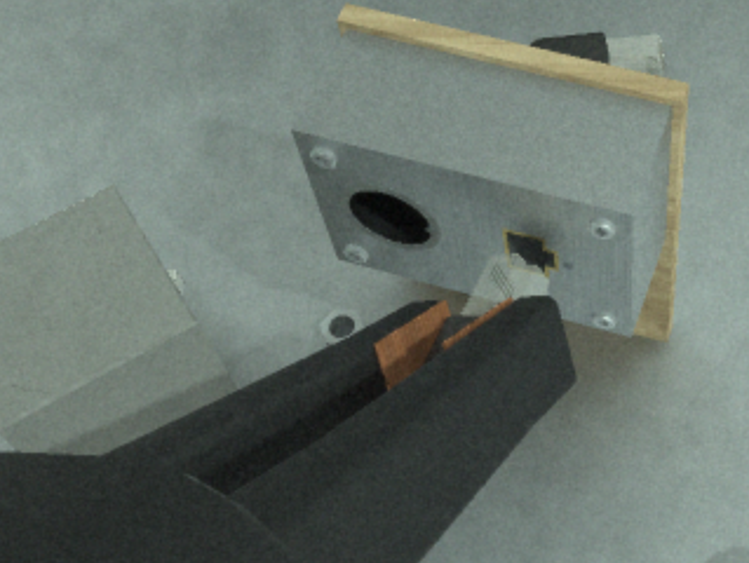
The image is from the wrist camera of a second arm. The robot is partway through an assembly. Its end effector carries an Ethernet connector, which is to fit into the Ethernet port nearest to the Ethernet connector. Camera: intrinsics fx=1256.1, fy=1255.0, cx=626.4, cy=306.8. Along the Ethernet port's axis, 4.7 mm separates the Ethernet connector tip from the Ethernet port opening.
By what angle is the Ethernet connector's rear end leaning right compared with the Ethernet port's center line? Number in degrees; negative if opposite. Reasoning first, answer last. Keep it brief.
Leading end at (520, 272)
10 mm back along its center line: (500, 315)
If it were straight, that would be at (502, 316)
The difference has a component of 2.7 px left
At about 5.43 px/mm, that's 2.7 / 5.43 = 0.5 mm
Its rear end leans asin(0.5 / 10) = 3° that way, so its leading end points right
So: -3
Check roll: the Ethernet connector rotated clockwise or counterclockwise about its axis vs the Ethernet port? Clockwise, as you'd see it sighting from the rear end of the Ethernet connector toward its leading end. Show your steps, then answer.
Across its leading end, its midline runs from (502, 272) to (539, 272)
Matched to the Ethernet port, that would run from (499, 266) to (542, 279)
So it's rolled about 28° counterclockwise
So: Counterclockwise
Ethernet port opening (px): (526, 253)
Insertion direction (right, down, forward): [0.29, -0.82, 0.49]
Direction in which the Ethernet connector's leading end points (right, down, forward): [0.33, -0.80, 0.51]
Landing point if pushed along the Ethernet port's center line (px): (528, 252)
